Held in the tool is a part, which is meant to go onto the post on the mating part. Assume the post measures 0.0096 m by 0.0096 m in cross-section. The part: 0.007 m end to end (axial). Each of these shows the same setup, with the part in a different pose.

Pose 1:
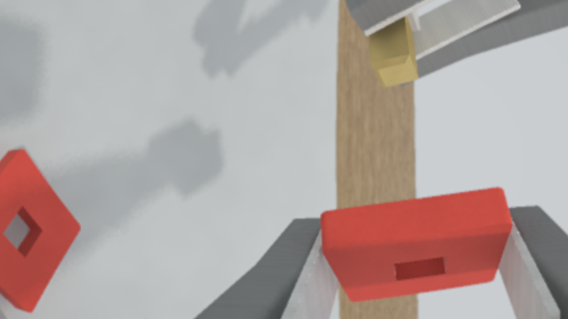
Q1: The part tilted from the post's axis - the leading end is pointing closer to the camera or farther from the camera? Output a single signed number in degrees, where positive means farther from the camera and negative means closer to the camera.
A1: 1
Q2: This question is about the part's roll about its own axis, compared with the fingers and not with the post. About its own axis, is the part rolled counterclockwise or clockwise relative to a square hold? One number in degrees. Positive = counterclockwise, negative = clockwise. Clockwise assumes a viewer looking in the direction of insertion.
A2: 0
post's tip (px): (395, 75)
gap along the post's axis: 41 mm

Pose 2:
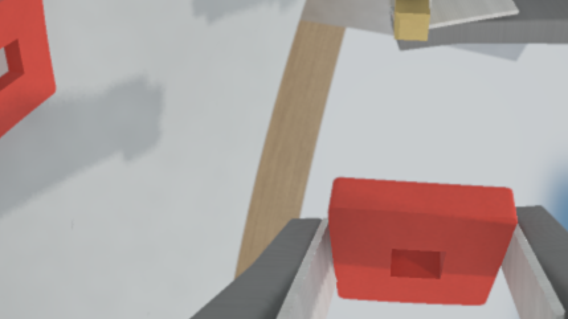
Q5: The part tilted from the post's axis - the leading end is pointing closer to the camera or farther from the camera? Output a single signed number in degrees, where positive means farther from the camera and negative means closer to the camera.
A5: 8
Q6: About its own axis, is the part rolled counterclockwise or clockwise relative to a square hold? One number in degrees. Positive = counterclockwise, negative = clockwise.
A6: -7
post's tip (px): (411, 30)
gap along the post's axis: 62 mm

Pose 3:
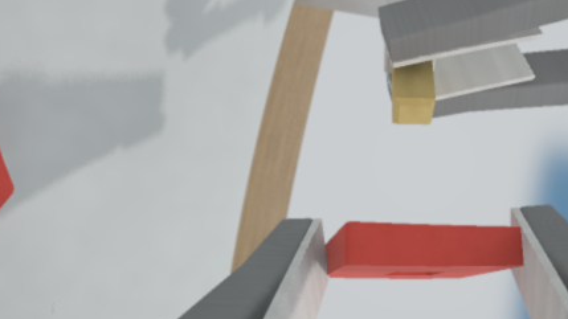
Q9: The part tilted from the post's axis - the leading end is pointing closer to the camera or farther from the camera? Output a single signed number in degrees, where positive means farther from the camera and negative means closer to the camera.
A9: -16
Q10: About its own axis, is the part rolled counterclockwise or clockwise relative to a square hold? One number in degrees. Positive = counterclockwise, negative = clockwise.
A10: -19
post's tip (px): (413, 115)
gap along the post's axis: 32 mm
